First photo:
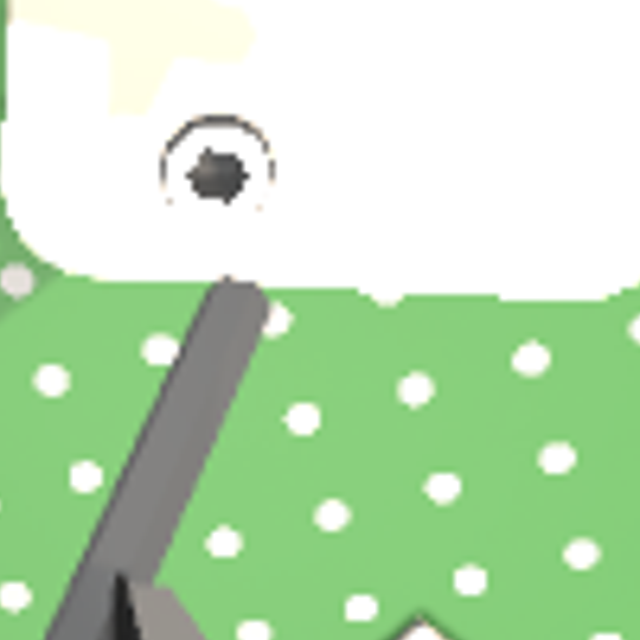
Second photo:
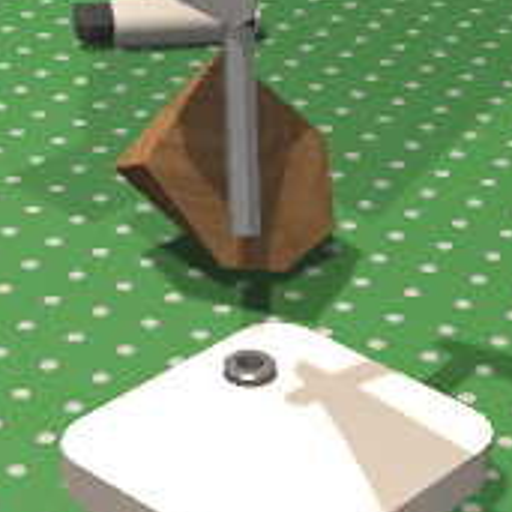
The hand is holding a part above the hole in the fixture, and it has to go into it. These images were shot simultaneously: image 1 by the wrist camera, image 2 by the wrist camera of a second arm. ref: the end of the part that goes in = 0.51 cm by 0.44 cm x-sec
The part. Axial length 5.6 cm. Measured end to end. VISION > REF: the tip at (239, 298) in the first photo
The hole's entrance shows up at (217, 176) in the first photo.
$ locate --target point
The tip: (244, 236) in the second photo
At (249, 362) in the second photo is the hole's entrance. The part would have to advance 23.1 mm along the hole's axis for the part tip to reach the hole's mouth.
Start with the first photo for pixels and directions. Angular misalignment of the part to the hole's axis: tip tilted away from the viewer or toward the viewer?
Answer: toward
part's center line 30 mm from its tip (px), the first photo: (100, 607)
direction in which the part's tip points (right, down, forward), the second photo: [0.03, 0.97, 0.22]
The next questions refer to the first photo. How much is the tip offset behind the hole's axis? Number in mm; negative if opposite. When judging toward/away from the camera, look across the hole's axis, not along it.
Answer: 1
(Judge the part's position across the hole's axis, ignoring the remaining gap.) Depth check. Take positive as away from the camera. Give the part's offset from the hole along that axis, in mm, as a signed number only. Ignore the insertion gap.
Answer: +1
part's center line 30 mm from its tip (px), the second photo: (237, 36)
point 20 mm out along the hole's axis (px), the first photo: (227, 271)
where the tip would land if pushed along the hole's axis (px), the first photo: (227, 185)
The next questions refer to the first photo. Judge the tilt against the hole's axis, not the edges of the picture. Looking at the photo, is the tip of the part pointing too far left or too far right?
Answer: It's pointing too far right.
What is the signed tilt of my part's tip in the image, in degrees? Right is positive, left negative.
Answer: 21°
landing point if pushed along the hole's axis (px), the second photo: (243, 362)
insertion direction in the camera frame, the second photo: [-0.02, 0.76, 0.65]
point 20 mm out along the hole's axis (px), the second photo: (251, 254)
